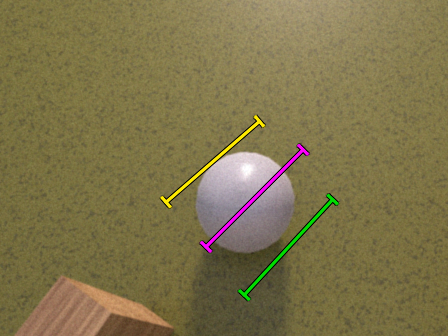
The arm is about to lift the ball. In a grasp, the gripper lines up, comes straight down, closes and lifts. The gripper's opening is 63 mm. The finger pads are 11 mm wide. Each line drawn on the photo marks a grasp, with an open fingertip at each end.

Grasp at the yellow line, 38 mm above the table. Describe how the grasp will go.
A finger catches its edge, and pushes it aside.
